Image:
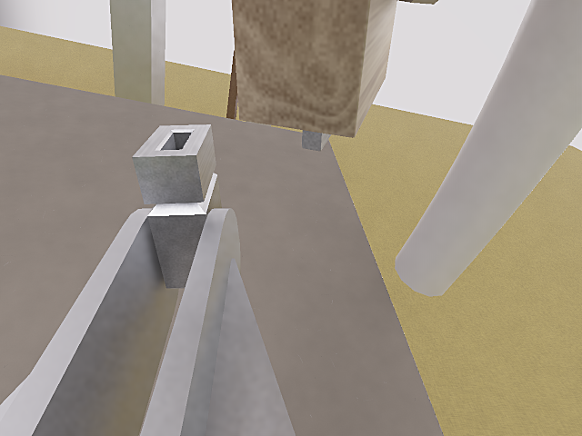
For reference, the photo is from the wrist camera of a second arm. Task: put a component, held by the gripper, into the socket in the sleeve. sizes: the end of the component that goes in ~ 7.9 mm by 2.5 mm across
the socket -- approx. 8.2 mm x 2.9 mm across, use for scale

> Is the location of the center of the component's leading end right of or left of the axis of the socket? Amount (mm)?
Right, 20 mm
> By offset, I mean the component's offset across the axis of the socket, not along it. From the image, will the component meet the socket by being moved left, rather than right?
Yes
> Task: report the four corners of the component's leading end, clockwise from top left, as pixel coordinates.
(319, 125), (336, 128), (320, 152), (301, 148)
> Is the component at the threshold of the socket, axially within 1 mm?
Yes
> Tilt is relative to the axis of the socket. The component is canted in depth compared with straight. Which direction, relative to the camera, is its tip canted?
Away from the camera
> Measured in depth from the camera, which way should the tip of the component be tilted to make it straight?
Toward the camera
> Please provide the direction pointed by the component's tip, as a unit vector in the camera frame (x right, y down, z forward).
[-0.01, 0.79, 0.62]
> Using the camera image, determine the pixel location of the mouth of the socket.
(176, 138)
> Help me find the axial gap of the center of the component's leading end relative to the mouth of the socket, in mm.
1 mm
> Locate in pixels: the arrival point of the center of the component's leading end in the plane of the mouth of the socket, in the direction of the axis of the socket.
(319, 141)
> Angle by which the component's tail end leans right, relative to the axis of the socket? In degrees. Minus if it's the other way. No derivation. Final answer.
0
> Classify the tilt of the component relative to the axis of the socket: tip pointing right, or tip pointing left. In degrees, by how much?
0°
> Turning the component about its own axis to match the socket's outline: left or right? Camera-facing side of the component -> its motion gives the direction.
Right
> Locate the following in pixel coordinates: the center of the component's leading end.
(319, 137)
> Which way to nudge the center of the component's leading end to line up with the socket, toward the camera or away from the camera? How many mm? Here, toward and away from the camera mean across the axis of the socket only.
Away, 5 mm
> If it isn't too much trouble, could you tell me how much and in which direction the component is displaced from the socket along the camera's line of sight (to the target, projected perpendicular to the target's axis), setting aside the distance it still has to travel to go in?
5 mm toward the camera
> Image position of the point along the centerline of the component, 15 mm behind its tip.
(327, 12)
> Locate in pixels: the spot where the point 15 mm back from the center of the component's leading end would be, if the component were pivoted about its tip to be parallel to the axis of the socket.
(324, 10)
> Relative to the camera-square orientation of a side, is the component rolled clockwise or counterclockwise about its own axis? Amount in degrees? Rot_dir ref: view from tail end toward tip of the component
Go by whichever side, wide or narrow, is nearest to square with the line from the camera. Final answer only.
Clockwise, 15°
